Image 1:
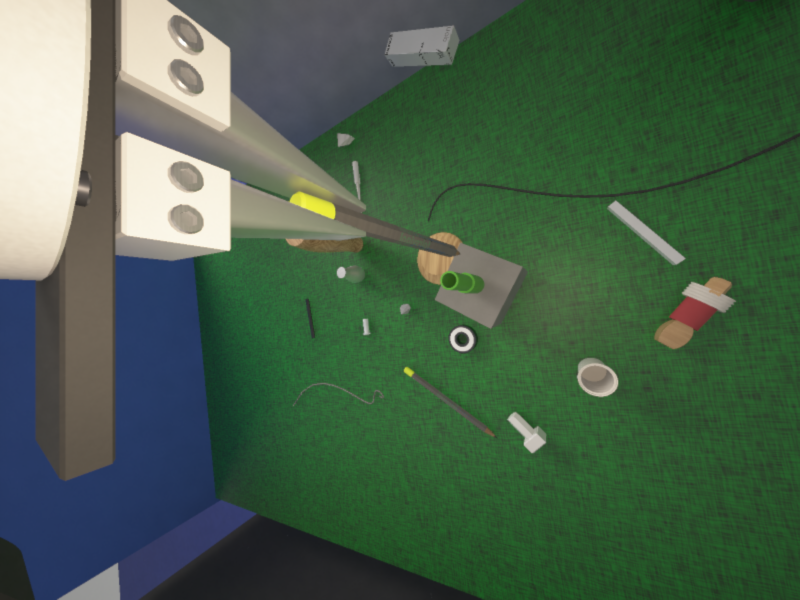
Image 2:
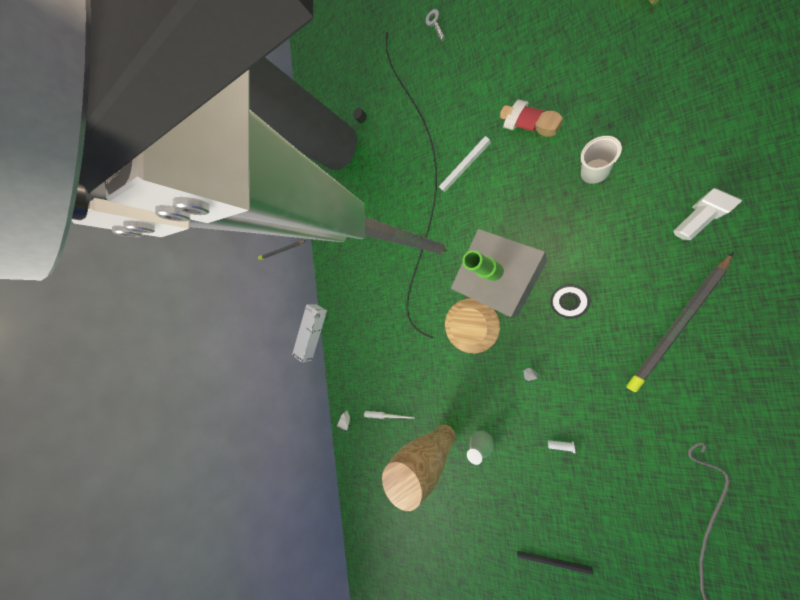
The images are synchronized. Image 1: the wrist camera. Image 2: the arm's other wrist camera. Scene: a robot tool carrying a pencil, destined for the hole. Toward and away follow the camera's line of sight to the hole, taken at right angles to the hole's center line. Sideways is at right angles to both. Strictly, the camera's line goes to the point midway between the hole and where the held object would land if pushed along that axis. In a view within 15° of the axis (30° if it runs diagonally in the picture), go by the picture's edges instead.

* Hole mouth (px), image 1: (449, 280)
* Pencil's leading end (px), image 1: (460, 254)
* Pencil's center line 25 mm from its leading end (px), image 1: (446, 250)
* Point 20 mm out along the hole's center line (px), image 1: (439, 279)
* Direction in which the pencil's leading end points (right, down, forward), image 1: [0.56, -0.03, 0.83]
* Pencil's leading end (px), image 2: (446, 250)
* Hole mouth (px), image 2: (472, 260)
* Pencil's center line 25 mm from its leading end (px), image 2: (434, 246)
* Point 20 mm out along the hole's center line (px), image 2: (464, 256)
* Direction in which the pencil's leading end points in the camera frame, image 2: [0.49, -0.06, 0.87]
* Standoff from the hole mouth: 1 mm
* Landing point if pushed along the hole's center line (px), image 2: (446, 250)
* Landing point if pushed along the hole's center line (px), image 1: (460, 254)
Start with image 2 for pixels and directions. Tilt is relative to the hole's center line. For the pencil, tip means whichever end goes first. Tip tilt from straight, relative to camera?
3° away from the camera.
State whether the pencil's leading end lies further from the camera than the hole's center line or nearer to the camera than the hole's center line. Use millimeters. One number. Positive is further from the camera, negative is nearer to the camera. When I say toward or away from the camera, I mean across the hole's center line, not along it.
22
